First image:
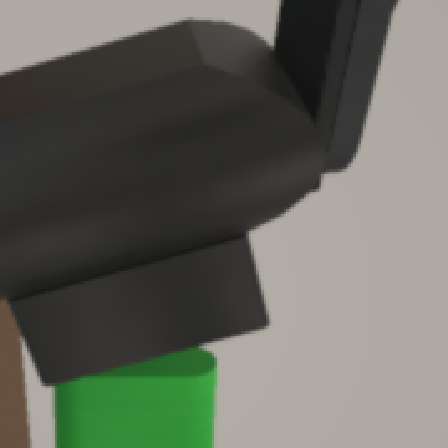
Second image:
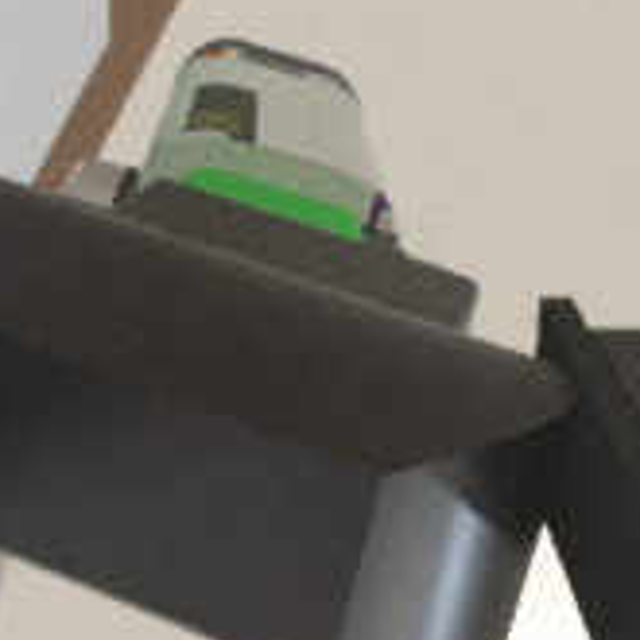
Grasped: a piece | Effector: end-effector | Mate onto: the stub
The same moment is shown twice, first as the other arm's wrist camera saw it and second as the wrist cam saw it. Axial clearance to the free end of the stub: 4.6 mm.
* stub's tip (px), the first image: (134, 360)
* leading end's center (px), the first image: (150, 322)
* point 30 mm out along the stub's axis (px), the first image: (134, 125)
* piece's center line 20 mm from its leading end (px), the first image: (104, 182)
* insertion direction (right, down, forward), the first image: [0.00, 0.90, 0.45]
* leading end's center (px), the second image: (291, 313)
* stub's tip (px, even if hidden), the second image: (263, 306)
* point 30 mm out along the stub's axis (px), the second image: (260, 447)
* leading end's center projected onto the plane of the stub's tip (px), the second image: (290, 296)
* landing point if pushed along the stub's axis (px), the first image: (149, 354)

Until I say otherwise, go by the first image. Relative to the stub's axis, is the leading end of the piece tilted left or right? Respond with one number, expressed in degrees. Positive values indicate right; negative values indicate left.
+15

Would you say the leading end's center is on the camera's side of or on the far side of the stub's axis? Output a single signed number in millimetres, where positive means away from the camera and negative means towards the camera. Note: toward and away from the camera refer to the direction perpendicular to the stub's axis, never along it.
+1.5

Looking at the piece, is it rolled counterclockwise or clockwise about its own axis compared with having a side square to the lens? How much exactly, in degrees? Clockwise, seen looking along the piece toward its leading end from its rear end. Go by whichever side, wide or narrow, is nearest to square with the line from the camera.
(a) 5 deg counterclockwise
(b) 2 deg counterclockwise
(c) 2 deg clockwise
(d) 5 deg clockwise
d

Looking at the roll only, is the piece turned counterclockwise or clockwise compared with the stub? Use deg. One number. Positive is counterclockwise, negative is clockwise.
+4

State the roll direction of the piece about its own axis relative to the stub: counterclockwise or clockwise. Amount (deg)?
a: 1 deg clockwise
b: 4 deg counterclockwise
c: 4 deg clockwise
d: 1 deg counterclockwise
b

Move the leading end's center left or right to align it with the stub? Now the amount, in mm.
left, 1.9 mm

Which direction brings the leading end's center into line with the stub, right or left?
left

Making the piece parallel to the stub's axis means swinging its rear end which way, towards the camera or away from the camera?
away

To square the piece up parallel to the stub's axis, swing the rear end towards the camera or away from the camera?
away

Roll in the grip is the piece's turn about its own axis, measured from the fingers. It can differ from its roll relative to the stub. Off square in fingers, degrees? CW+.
+13°

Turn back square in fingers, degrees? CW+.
-13°

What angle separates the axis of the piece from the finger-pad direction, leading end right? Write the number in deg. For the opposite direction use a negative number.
+20
